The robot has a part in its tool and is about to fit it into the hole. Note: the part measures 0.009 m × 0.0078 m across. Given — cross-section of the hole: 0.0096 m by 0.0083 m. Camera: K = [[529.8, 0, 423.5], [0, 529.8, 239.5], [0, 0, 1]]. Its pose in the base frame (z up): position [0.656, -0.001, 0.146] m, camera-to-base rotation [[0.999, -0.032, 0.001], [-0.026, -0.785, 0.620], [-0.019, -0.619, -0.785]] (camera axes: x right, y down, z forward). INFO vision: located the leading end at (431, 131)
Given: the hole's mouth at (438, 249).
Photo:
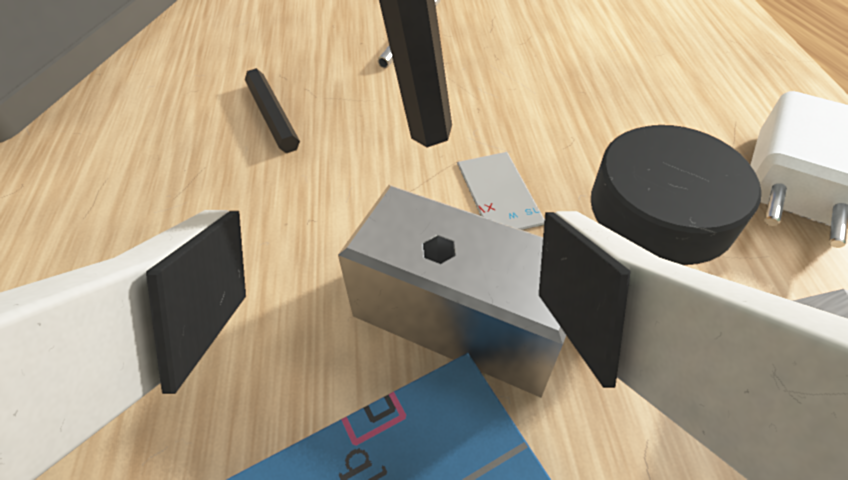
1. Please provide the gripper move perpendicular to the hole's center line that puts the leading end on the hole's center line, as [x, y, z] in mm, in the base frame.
[1.6, 0.2, 0.0]
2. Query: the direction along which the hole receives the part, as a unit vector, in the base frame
[0.00, 0.00, -1.00]
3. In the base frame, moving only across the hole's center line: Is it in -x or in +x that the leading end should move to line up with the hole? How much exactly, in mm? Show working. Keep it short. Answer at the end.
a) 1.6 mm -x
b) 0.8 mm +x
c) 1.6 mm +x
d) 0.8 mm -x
Move right ≈ 1.6 mm, along [1.00, -0.04, 0.00]
Move away from the camera ≈ 0.3 mm, along [0.04, 1.00, 0.00]
x: 1.6 × 1.0 + 0.3 × 0.04 = 1.6 mm
So: c
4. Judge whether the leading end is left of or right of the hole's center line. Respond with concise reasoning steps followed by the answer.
Leading end at (431, 131), hole at (438, 249)
Gap along the axis ≈ 39.9 mm
Pushed straight in, it lands at (432, 250)
Its miss has a component of 6.1 px left
Scale that way ≈ 3.8 px/mm
Offset = 6.1 / 3.8 = 1.6 mm
So: Left
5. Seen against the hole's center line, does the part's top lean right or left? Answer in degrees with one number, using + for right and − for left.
-7
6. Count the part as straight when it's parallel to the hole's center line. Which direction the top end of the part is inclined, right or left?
It is inclined to the left.
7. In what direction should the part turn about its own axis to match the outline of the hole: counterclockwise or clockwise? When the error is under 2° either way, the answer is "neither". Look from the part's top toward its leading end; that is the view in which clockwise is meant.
Counterclockwise
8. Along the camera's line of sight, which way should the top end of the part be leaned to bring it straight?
Away from the camera
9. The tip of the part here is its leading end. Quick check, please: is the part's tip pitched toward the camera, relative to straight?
No
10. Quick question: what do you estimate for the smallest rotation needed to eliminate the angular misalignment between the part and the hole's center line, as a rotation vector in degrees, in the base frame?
[-4, 7, 0]
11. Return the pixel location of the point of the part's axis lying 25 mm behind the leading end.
(411, 22)
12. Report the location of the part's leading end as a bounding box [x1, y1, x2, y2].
[411, 117, 451, 147]
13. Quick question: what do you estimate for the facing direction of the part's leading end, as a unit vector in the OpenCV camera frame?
[0.15, 0.55, 0.82]
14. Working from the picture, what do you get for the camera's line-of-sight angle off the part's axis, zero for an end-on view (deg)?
46°
